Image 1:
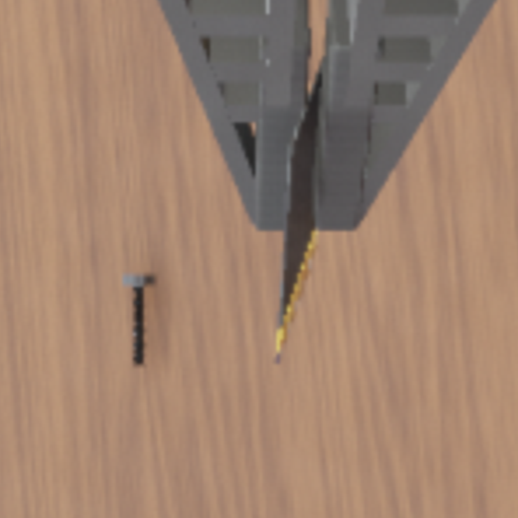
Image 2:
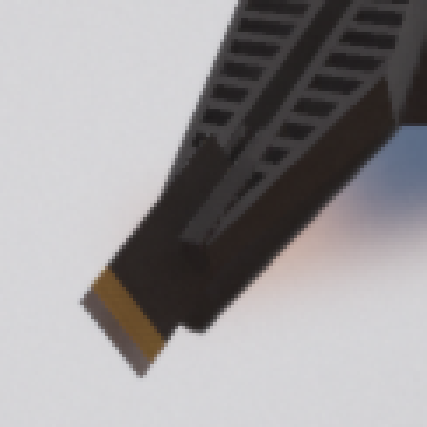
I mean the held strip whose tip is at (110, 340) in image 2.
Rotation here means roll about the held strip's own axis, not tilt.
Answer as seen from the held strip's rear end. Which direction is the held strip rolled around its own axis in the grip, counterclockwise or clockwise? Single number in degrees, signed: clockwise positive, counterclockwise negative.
+17
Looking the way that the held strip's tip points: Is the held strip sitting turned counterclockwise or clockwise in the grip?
clockwise
